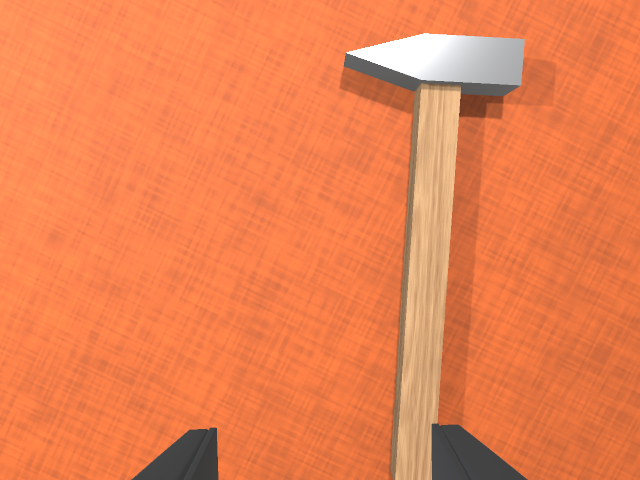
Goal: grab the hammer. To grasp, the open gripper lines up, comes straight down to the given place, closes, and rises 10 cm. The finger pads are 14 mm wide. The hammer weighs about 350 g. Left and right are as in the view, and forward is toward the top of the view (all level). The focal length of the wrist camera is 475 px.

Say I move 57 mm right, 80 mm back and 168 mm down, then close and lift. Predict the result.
It swings in the fingers, since they grip too far from its center of mass.

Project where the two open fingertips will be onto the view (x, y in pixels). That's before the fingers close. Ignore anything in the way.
[384, 441] and [460, 440]

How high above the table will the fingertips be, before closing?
12 mm

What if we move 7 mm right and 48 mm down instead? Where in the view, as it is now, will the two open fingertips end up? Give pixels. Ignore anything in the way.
[273, 377] and [416, 374]
